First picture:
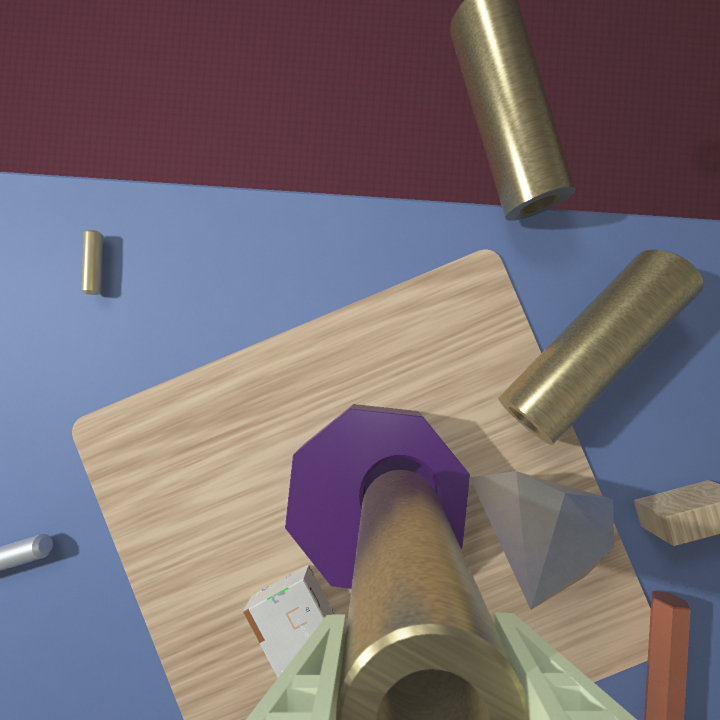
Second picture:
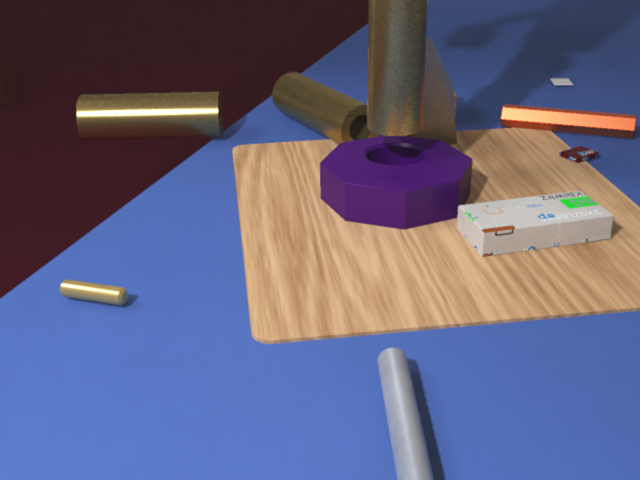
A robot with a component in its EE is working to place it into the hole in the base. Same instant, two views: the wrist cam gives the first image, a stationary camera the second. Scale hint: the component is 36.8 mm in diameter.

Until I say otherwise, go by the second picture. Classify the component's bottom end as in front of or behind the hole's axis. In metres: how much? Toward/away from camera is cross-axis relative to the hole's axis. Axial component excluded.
In front, 0.0008 m
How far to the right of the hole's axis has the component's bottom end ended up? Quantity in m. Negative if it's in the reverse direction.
-0.0007
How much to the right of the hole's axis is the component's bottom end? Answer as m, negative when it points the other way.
-0.0007
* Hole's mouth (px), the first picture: [400, 496]
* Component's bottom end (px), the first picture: [400, 508]
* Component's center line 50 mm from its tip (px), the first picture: [408, 560]
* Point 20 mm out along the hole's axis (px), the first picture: [402, 510]
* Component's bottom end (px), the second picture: [394, 126]
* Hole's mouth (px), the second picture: [395, 153]
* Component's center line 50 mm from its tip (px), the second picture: [396, 52]
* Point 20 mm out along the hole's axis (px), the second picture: [396, 125]
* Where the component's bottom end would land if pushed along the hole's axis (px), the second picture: [394, 153]
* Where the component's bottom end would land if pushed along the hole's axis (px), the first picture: [398, 495]
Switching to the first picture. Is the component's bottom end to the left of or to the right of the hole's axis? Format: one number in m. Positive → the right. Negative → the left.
-0.0008
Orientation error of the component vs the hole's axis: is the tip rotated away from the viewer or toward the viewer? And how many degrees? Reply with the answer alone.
0.0 degrees
